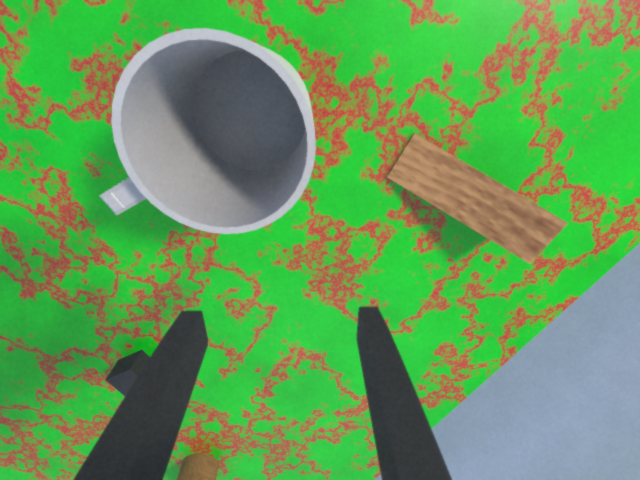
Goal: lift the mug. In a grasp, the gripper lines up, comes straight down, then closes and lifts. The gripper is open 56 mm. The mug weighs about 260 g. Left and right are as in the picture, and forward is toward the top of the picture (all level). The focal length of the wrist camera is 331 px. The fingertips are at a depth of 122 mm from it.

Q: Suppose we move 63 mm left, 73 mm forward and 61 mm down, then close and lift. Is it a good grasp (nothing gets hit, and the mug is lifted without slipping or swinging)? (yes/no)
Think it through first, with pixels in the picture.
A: Open fingertips: [64, 95] and [199, 95]
Their height above the table: 92 mm
Way in: clear.
The fingers overlap it by 11 mm from their tips.
Width at the pads: 13 mm
Once gripped, the pads press on it head-on.
Weight: about 260 g
Center of mass: [231, 129], 37 mm horizontally from the middle of where it's gripped
The pads can hold that.
Answer: yes

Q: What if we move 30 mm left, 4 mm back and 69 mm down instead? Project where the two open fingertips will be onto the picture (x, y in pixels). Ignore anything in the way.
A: [184, 247] and [286, 245]

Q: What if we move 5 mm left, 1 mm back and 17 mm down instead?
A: [203, 299] and [339, 296]

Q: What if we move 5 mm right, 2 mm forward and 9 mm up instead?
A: [210, 338] and [374, 333]

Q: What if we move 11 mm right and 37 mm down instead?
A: [250, 270] and [370, 268]
